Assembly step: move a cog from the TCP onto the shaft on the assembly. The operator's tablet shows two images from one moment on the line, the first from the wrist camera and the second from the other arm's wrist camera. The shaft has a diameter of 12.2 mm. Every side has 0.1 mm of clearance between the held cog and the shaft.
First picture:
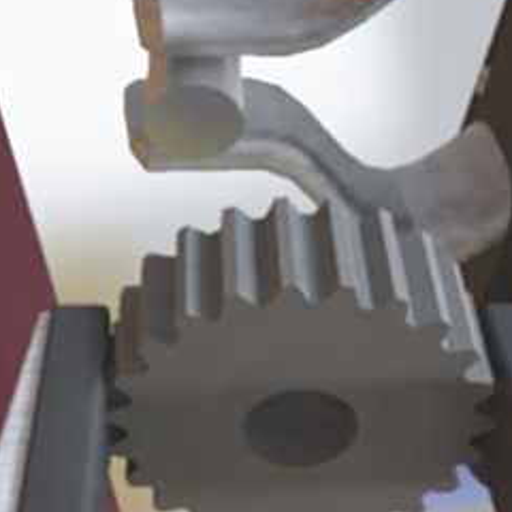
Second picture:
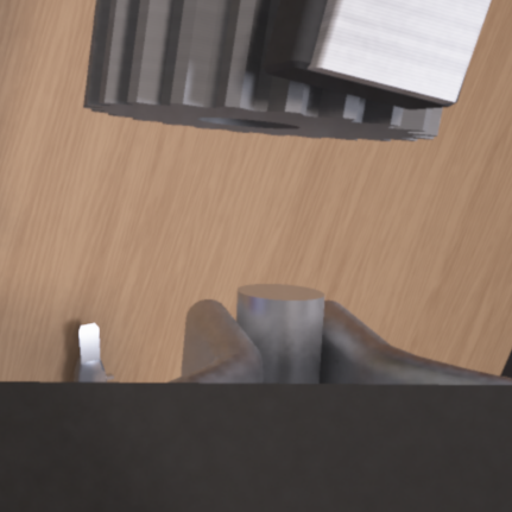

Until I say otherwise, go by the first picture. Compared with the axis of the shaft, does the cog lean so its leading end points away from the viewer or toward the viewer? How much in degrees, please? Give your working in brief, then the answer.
If it were straight, the cog would be seen about 51° from end-on
It's seen about 45° from end-on
Its back end leans 51 - 45 = 6° toward the viewer, so its leading end points away from the viewer
Answer: Away, 6°

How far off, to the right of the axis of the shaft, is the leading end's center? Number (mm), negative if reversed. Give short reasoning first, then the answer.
Leading end at (291, 338), shaft at (194, 123)
Gap along the axis ≈ 24.3 mm
Pushed straight on, it lands at (282, 192)
Its miss has a component of 85.6 px to the right
Scale that way ≈ 7.95 px/mm
Offset = 85.6 / 7.95 = 10.8 mm
Answer: 10.8

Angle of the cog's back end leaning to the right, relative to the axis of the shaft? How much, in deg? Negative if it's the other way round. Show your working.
Leading end at (291, 338)
10 mm back along its center line: (297, 402)
If it were straight, that would be at (296, 409)
The difference has a component of 0.9 px to the right
At about 9.16 px/mm, that's 0.9 / 9.16 = 0.1 mm
Its back end leans asin(0.1 / 10) = 1° that way, so its leading end points to the left
Answer: 1

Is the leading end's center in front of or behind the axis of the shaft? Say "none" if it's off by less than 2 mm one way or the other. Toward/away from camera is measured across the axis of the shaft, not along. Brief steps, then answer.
The first picture: leading end at (291, 338), shaft at (194, 123)
The second picture: leading end at (247, 123), shaft at (280, 291)
Let g be the gap along the axis, d the offset away from the first picture's camera, and s the offset to the right in the first picture
s ≈ 10.8 mm
In the first picture it looks 24.6 mm out along the axis: 0.65 g + 0.76 d - 0.04 s = 24.6
In the second picture it looks 20.8 mm out along the axis: 0.98 g - 0.1 d - 0.17 s = 20.8
Solving: g = 24.3 mm, d = 12.1 mm
Answer: Behind
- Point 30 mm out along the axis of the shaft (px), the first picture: (192, 310)
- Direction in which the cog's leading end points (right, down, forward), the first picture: [0.00, -0.64, 0.77]
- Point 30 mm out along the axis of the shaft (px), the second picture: (291, 84)
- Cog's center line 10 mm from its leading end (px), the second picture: (260, 41)
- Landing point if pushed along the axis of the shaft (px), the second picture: (238, 312)

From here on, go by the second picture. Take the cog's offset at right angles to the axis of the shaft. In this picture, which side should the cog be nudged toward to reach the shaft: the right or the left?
It should be nudged toward the right.

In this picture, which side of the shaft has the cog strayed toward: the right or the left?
It has strayed toward the left.
